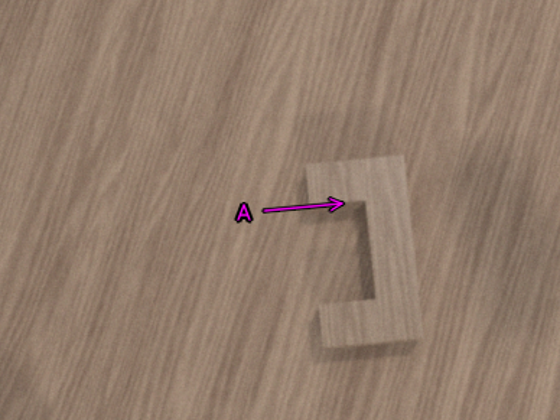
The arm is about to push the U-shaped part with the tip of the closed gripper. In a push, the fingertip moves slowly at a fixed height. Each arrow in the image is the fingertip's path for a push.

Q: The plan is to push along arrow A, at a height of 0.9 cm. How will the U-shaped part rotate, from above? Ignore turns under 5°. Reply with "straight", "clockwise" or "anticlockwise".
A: clockwise
